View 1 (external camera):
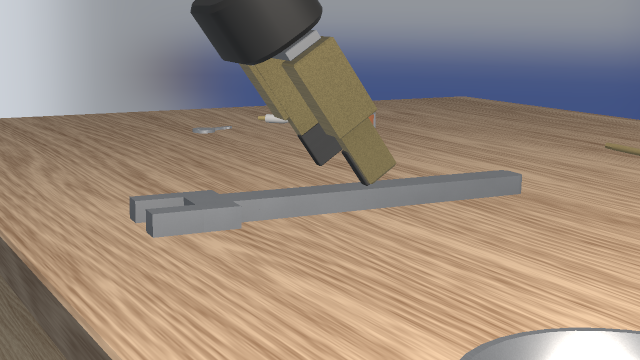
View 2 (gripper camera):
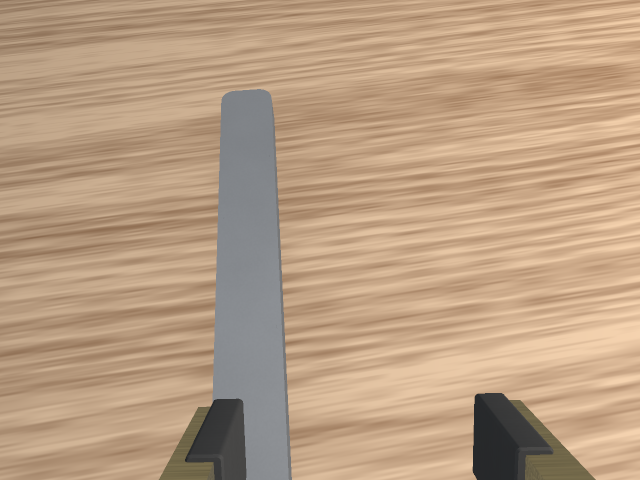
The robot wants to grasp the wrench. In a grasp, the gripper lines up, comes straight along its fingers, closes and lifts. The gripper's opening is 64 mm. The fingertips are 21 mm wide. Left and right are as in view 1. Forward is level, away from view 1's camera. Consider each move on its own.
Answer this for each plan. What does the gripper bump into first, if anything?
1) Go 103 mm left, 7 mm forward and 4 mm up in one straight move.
Nothing
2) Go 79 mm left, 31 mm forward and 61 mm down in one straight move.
The table
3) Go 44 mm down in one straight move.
The wrench
